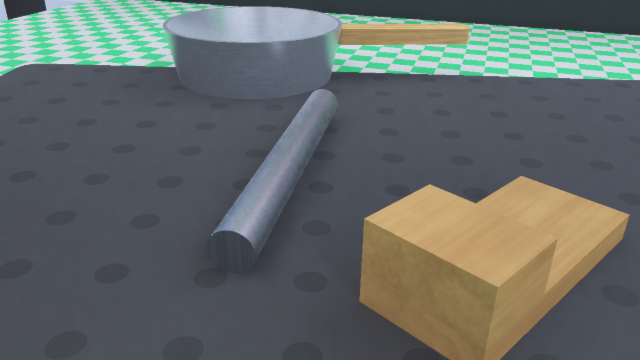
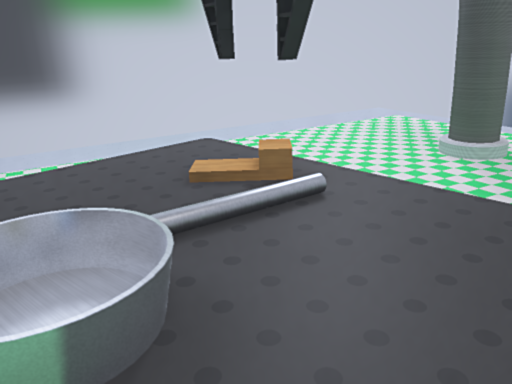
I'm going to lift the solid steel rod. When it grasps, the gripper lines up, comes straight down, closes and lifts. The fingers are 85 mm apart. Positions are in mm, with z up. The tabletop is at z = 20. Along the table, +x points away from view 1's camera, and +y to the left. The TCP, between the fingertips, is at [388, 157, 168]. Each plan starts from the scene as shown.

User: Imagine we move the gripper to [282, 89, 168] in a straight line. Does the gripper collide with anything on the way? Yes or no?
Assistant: No

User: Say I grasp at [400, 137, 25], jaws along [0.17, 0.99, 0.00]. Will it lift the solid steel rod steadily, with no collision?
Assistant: Yes

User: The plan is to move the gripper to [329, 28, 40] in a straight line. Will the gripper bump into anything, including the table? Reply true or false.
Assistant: false

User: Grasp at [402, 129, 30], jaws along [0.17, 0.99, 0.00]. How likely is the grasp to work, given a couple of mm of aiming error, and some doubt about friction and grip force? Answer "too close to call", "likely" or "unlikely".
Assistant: too close to call

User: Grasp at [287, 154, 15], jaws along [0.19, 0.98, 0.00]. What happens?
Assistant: A finger hits the stepped block on the way in.

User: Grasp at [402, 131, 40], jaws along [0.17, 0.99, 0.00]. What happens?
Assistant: It slips out of the fingers as they lift.

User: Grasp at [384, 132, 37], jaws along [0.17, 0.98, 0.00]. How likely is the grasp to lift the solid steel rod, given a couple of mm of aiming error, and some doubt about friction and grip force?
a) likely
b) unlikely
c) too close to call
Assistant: b

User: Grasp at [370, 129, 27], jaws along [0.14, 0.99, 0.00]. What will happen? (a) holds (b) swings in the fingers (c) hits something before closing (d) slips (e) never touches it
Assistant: a

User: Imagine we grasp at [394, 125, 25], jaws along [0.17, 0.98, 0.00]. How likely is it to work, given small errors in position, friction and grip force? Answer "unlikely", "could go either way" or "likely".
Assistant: likely

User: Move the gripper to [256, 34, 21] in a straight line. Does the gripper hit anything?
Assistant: Yes

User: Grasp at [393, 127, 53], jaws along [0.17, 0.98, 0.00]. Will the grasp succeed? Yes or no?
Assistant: No

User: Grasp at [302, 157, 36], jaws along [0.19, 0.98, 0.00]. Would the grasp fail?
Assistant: Yes

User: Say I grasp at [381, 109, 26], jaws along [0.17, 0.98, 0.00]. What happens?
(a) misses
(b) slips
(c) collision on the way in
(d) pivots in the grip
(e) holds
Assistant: e

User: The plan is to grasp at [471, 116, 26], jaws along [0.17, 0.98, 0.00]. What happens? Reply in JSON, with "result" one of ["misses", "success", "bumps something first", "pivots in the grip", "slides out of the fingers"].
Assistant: {"result": "pivots in the grip"}

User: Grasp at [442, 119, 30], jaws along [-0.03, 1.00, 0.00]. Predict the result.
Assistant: It swings in the fingers, since they grip too far from its center of mass.

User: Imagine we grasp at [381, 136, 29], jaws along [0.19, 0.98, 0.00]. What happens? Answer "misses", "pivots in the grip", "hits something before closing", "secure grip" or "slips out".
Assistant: secure grip
